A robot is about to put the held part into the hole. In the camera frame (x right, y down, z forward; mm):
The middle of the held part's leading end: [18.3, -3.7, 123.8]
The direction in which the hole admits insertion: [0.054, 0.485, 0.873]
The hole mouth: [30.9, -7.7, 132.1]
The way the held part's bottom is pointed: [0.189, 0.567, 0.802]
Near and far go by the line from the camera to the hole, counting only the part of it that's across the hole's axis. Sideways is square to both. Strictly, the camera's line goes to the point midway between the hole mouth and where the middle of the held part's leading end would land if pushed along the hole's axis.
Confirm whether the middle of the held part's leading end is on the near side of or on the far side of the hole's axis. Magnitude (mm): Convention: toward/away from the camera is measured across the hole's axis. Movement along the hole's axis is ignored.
near side, 11 mm

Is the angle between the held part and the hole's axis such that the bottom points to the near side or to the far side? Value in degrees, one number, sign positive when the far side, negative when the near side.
-4

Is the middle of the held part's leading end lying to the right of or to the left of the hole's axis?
left

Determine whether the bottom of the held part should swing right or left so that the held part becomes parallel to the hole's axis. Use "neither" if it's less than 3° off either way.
left
